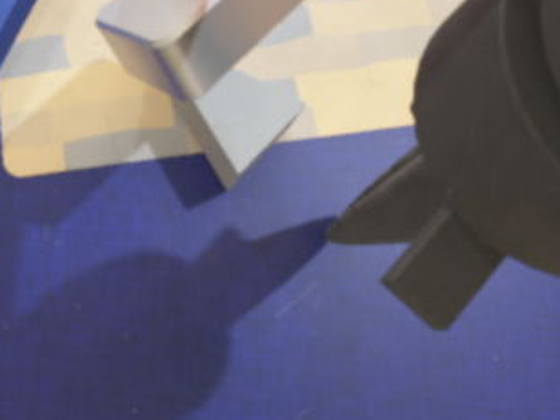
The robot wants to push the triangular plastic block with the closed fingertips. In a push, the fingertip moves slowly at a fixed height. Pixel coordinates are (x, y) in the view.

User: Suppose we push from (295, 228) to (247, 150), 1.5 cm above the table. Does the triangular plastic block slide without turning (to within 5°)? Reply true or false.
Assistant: true
